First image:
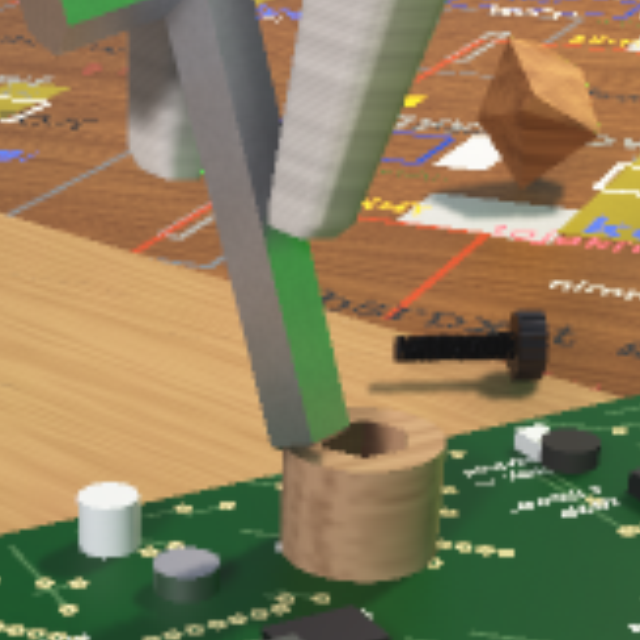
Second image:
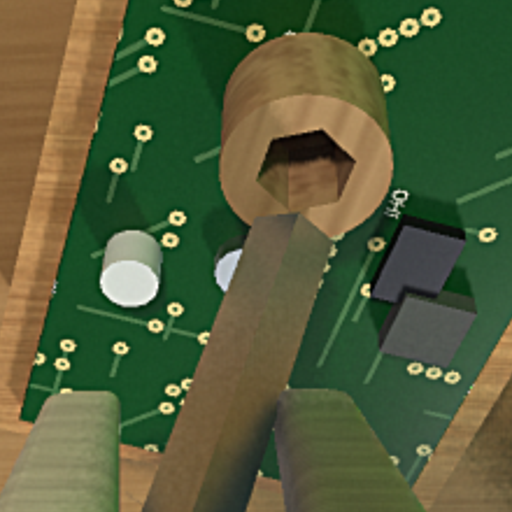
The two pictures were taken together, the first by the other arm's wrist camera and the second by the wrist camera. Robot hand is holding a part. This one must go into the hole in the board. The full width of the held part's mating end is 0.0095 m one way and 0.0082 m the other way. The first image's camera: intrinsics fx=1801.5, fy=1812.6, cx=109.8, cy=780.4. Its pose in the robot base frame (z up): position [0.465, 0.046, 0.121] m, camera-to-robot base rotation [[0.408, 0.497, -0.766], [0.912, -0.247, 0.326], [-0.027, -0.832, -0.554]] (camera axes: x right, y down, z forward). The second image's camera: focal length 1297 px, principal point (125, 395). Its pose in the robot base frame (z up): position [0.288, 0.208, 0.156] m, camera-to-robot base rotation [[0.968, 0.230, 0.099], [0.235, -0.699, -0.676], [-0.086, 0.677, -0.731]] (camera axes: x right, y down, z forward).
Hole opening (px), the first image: (364, 438)
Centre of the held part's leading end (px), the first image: (309, 434)
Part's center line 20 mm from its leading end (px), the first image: (264, 242)
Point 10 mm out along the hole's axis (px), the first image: (369, 346)
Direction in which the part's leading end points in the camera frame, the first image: [0.27, 0.85, 0.45]
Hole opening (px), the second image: (305, 171)
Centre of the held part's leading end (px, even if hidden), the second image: (290, 241)
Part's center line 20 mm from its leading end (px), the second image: (239, 385)
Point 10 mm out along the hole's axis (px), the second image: (307, 230)
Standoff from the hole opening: 2.1 mm
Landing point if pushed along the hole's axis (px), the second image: (290, 229)
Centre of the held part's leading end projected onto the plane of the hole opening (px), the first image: (309, 454)
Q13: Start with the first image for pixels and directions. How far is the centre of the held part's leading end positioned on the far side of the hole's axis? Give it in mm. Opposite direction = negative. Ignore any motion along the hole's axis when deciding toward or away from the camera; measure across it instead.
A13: -4.4
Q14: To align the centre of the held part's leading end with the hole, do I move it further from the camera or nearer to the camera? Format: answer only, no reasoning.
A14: Further
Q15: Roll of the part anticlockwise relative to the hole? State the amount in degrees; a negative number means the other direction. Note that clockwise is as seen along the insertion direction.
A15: +6.0
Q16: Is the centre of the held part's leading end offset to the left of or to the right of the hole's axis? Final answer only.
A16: Left
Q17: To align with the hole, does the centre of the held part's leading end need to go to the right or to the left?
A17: Right
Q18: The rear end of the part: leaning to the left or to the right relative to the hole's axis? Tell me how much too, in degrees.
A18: 14.9° left
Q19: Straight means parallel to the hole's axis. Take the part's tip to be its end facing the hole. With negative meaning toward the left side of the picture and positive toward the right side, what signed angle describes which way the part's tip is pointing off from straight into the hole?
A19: +14.9°
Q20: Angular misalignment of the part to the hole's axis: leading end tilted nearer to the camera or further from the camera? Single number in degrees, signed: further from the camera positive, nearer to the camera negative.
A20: -4.2
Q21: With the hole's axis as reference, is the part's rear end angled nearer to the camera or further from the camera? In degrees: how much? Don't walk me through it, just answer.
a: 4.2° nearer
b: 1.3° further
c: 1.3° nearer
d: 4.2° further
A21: d
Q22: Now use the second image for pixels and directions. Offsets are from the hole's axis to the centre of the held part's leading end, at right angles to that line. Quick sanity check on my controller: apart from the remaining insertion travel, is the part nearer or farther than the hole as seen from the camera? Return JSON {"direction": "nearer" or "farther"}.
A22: {"direction": "farther"}
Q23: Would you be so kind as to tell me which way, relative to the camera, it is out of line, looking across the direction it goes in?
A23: Away from the camera
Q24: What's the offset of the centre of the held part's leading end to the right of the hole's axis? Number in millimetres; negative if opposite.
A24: -1.6
